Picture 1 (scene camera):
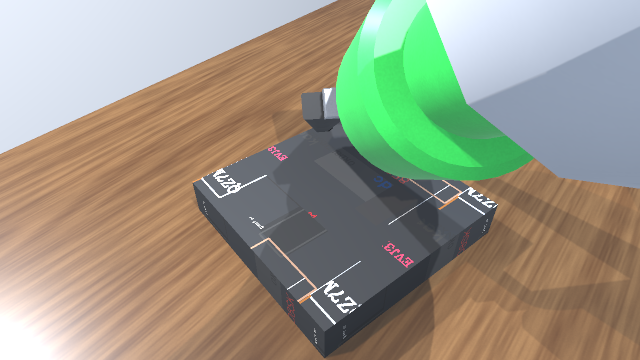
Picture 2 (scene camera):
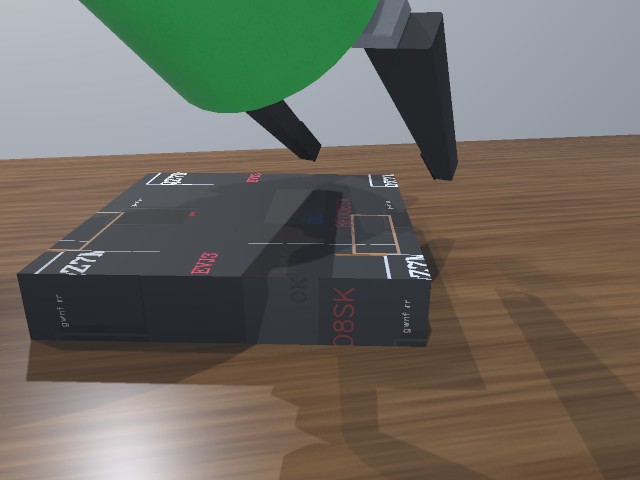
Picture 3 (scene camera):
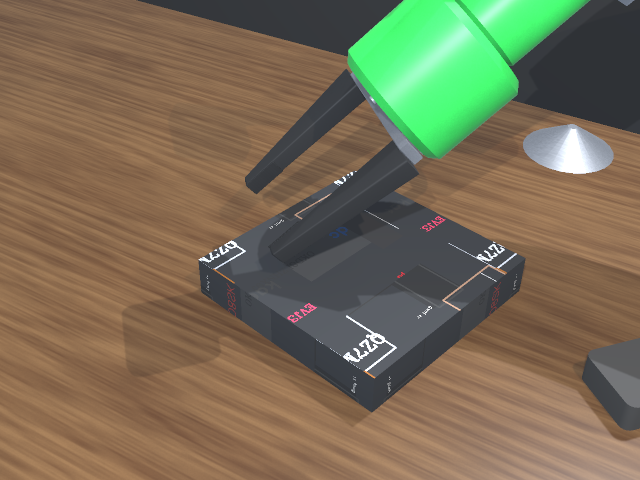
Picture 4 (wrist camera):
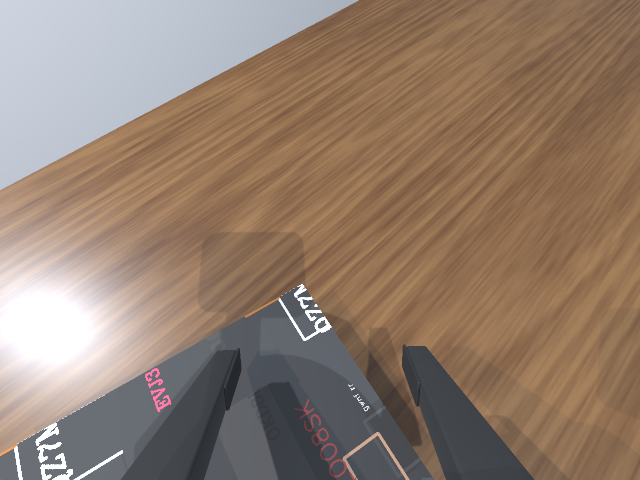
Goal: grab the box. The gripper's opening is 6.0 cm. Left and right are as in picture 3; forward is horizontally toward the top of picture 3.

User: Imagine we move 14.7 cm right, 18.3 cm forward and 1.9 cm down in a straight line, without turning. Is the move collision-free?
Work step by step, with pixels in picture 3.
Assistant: Path of the gripper's tip: [261, 219] to [473, 98]
Height above the table: 3.9 cm to 2.0 cm
Nothing is in the way.
Answer: Yes.
